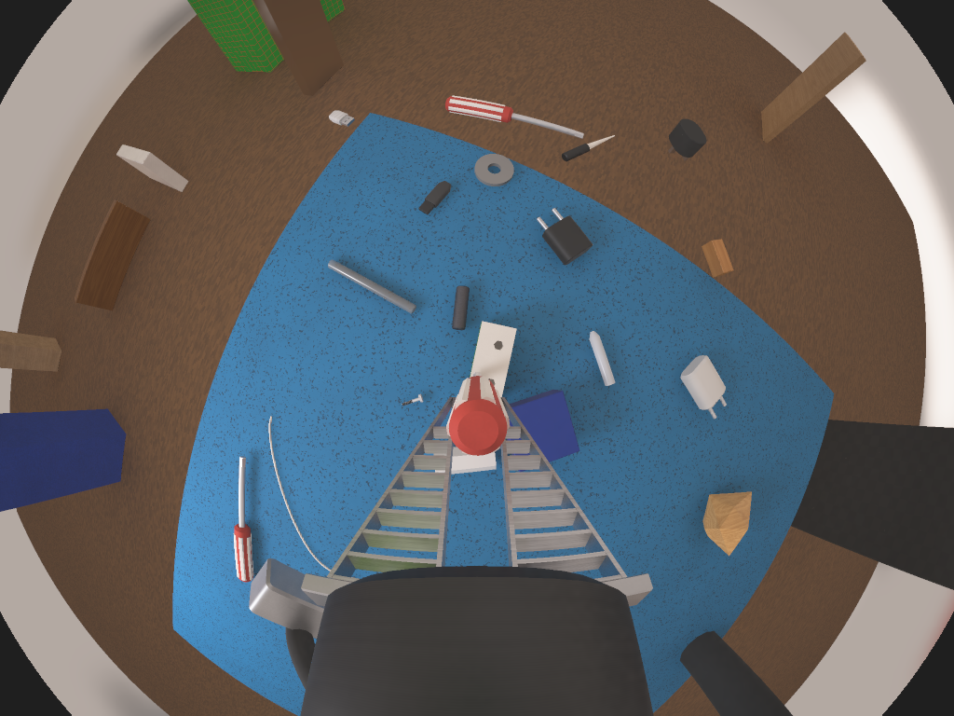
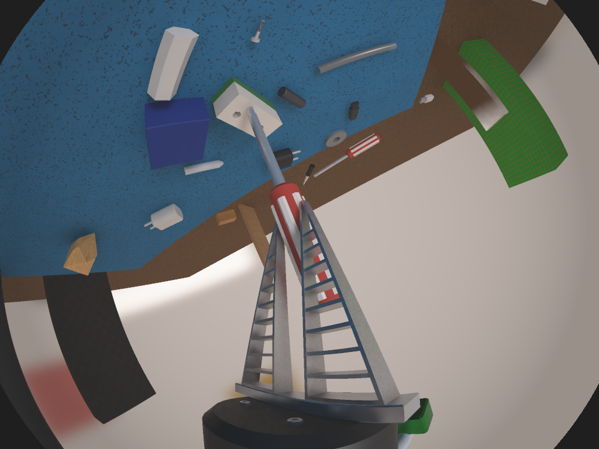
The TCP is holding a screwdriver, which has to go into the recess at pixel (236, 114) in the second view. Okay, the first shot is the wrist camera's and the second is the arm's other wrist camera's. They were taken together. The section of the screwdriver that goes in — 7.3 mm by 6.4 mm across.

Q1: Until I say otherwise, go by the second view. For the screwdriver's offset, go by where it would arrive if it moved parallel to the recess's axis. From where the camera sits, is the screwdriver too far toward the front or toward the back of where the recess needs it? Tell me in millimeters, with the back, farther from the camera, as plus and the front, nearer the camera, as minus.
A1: -2.3 mm

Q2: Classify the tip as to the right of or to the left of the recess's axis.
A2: right

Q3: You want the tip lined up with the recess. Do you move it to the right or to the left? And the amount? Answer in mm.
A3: left, 11.5 mm

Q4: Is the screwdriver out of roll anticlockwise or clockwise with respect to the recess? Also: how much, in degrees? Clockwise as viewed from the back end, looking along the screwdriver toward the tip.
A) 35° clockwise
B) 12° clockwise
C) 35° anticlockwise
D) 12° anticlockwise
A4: D

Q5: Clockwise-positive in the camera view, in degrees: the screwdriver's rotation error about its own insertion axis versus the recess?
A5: -12°
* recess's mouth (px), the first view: x=490, y=383
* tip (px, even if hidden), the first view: x=477, y=375
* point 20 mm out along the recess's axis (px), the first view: x=491, y=386
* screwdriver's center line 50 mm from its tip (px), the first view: x=477, y=384
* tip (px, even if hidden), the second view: x=249, y=109
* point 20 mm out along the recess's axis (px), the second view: x=242, y=130
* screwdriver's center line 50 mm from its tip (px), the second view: x=266, y=151
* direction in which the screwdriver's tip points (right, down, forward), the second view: [-0.37, -0.89, 0.28]
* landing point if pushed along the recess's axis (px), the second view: x=249, y=107
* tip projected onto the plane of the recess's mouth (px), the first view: x=477, y=375
